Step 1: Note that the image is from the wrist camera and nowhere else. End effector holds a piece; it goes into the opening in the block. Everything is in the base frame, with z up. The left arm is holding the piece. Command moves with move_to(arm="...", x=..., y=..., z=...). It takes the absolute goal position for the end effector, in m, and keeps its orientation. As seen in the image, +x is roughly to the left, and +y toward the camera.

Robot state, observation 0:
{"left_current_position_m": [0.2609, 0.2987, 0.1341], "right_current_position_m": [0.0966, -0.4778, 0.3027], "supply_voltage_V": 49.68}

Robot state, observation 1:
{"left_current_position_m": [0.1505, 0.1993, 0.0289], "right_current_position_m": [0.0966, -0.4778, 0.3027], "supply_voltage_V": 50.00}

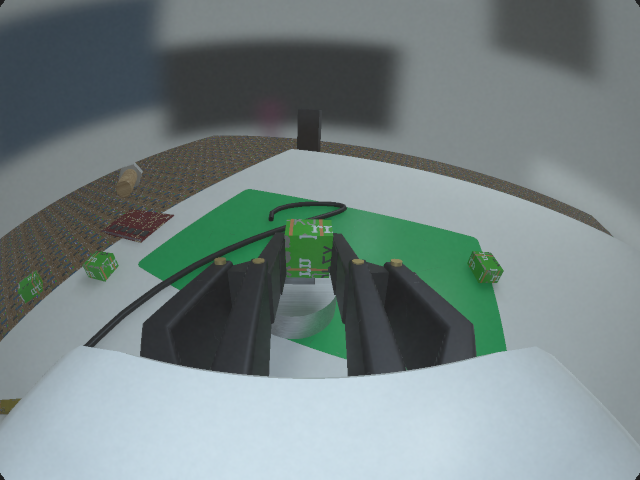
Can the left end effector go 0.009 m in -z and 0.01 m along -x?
move_to(arm="left", x=0.1405, y=0.1993, z=0.0199)

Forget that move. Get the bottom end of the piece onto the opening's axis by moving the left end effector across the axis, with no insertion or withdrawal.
move_to(arm="left", x=0.1594, y=0.1886, z=0.0289)

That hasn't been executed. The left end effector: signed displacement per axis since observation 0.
[-0.1104, -0.0994, -0.1052]
